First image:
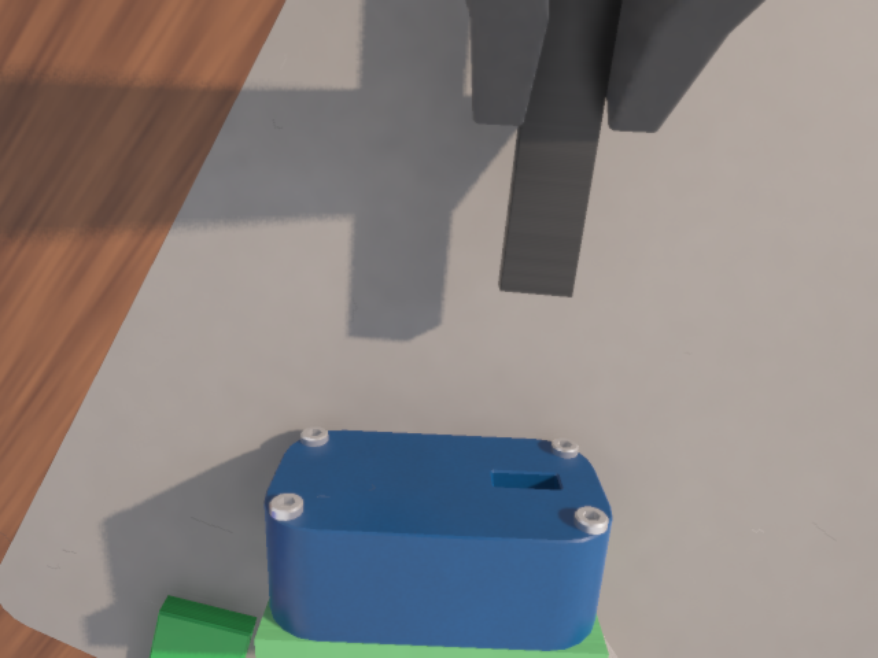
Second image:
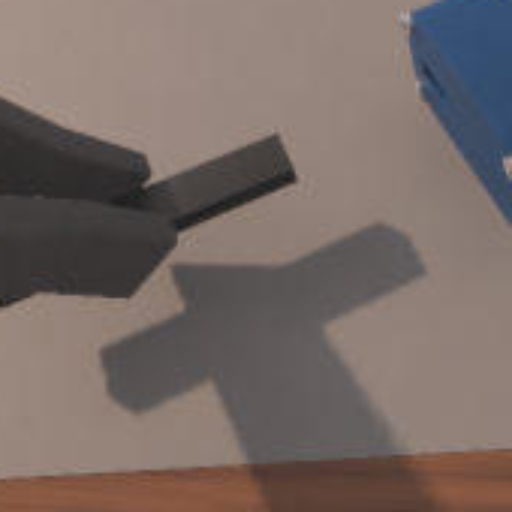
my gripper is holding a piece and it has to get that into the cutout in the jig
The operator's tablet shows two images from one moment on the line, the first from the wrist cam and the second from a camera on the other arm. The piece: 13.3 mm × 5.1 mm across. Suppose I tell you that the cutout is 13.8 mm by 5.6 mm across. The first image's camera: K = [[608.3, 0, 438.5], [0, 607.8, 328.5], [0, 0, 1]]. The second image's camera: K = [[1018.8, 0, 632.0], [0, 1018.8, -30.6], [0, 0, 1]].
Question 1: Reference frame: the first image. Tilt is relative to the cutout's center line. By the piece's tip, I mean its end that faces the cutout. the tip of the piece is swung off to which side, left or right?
left
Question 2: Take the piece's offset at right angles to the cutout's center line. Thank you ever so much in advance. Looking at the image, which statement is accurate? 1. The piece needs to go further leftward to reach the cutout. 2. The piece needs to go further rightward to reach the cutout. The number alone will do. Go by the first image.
2
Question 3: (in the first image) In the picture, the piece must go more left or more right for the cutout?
More right
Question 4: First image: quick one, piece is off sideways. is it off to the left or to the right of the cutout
to the left
